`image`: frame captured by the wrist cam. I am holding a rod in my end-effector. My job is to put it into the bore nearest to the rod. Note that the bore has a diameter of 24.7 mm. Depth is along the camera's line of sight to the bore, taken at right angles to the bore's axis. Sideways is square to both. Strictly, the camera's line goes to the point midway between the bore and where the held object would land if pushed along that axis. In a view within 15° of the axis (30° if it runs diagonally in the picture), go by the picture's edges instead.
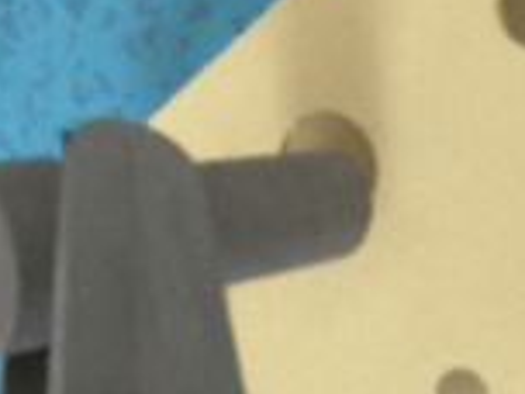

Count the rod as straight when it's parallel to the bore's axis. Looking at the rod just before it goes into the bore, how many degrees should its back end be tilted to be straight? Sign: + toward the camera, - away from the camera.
+10°

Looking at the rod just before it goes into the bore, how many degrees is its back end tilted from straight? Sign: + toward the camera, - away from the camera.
-10°

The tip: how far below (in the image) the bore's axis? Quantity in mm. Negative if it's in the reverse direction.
7.8

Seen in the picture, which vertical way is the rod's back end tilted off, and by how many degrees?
Up, 8°

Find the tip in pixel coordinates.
(327, 204)

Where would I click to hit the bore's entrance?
(326, 166)

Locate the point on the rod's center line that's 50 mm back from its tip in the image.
(145, 234)

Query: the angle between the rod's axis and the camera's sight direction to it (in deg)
40 degrees

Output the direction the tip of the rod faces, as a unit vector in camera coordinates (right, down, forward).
[0.80, -0.04, 0.60]

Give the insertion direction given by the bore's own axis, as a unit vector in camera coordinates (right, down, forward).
[0.66, -0.11, 0.74]

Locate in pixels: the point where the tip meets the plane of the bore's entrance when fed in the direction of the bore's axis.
(333, 202)

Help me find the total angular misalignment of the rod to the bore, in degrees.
13 degrees

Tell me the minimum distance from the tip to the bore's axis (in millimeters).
7.9 mm
